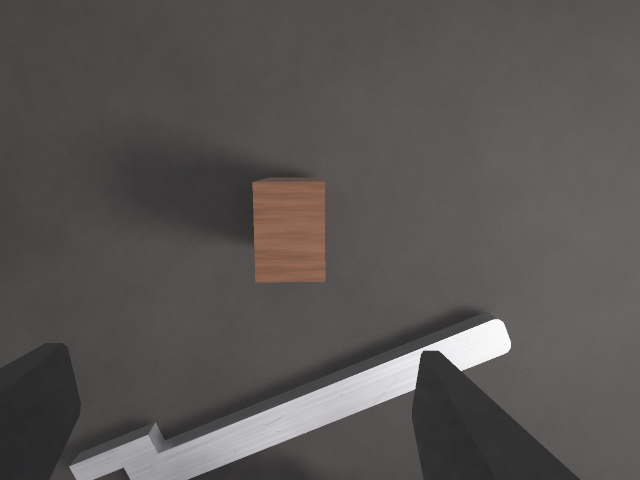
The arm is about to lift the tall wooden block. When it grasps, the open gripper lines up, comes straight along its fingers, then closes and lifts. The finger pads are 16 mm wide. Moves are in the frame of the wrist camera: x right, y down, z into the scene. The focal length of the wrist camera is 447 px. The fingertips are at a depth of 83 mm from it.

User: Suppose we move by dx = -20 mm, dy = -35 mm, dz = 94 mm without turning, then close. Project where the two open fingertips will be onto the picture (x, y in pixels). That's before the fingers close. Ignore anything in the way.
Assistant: (154, 214) and (314, 219)

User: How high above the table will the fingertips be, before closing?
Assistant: 23 mm

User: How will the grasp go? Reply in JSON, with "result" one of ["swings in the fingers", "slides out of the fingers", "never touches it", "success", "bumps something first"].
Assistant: {"result": "bumps something first"}
